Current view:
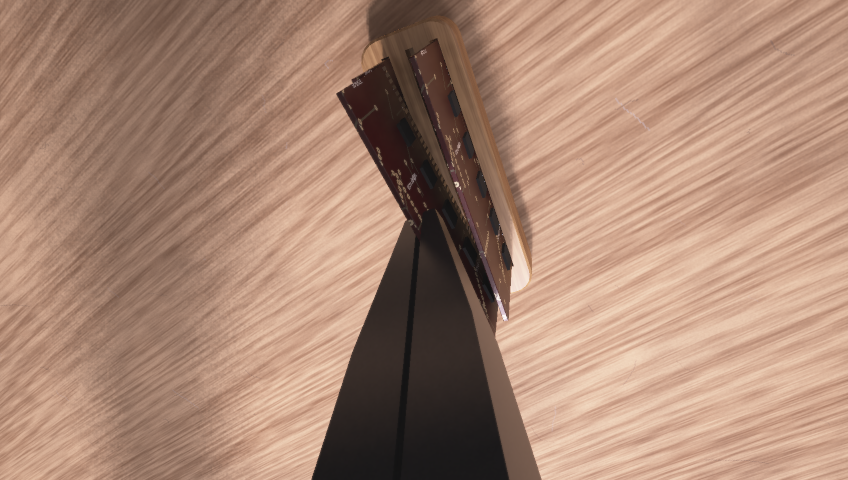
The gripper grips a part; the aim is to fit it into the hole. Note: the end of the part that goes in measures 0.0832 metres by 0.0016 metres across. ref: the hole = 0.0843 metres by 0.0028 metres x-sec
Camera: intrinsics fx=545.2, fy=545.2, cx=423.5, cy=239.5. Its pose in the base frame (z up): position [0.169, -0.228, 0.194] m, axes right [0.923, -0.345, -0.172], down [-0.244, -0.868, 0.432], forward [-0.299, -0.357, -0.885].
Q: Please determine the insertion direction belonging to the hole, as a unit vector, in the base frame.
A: [0.00, 0.00, -1.00]
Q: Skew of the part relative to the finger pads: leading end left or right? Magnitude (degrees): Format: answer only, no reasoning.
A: 0°
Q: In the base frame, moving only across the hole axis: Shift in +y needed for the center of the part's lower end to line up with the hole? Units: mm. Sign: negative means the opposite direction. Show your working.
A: Move right ≈ 0.5 mm, along [0.76, -0.65, 0.00]
Move away from the camera ≈ -0.6 mm, along [-0.65, -0.76, 0.00]
y: 0.5 × -0.65 + -0.6 × -0.76 = 0.1 mm
Answer: 0.1
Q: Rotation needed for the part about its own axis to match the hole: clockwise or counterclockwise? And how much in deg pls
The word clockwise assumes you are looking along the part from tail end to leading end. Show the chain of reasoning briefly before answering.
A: Across its leading end, its midline runs from [385, 71] to [495, 281]
Matched to the hole, that would run from [400, 64] to [481, 286]
So it's rolled about 8° counterclockwise
Answer: clockwise, 8°
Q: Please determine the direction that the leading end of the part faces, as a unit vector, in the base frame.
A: [0.00, 0.00, -1.00]
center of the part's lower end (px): [444, 183]
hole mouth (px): [451, 169]
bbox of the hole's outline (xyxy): [405, 50, 491, 271]
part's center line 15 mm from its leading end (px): [437, 200]
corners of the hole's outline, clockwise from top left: [405, 53], [413, 50], [491, 269], [484, 271]
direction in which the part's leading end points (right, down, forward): [0.17, -0.43, 0.89]
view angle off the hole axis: 20°
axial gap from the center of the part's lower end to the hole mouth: 13.8 mm
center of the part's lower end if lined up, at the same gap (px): [446, 182]
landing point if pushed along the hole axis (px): [449, 170]
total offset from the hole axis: 0.8 mm
